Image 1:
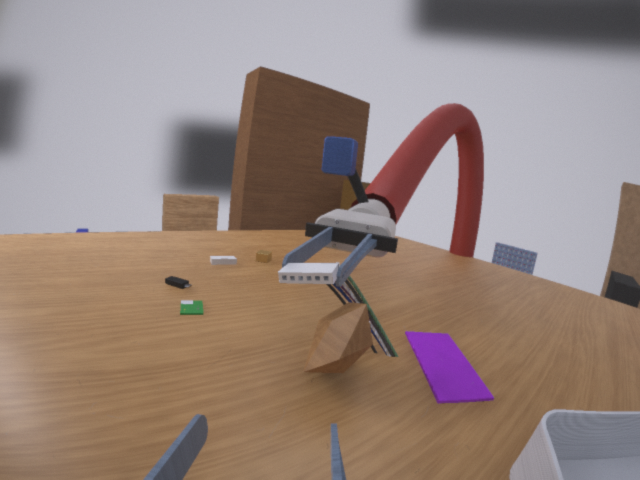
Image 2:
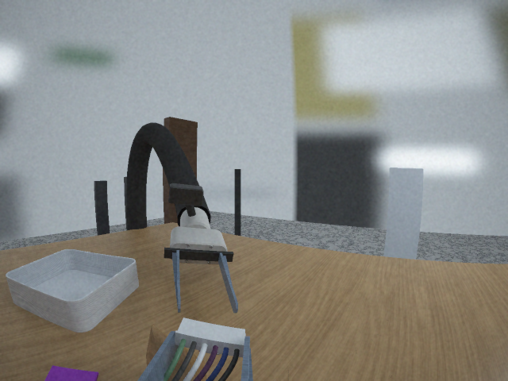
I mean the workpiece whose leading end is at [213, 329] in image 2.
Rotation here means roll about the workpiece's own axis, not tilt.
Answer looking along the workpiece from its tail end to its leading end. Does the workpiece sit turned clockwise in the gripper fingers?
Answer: yes
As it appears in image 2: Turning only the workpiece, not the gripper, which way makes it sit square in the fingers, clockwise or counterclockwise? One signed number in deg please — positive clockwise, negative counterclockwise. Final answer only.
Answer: -11
